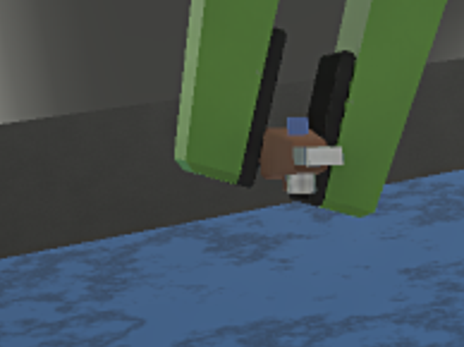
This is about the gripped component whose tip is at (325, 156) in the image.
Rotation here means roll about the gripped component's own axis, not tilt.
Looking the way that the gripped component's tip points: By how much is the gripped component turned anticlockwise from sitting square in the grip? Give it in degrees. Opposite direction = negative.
-17

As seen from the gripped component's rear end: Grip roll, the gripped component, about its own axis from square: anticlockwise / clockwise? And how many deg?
17 degrees clockwise

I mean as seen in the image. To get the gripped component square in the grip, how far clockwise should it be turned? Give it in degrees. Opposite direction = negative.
17
